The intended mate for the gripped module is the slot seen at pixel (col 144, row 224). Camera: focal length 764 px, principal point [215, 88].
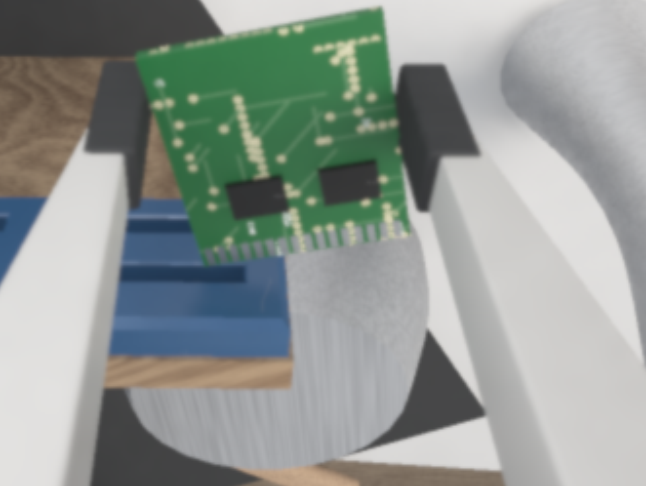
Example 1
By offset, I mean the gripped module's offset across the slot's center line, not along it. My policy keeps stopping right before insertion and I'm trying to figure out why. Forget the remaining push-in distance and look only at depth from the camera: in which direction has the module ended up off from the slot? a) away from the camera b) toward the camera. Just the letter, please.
b
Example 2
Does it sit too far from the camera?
No.
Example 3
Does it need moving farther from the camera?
Yes.
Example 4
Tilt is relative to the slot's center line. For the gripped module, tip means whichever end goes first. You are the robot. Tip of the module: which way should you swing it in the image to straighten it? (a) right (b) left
b
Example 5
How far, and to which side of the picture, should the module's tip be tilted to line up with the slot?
13.1° to the left
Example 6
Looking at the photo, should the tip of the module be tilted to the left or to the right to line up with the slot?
To the left.
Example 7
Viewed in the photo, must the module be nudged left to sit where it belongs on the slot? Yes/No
Yes
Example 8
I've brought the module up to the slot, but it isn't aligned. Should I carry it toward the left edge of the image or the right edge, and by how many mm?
The left edge, 27.3 mm
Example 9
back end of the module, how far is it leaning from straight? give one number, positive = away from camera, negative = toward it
+2.8°
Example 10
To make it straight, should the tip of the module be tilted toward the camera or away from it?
The tip should be tilted 2.8° away from the camera.
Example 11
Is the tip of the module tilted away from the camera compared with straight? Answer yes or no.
no
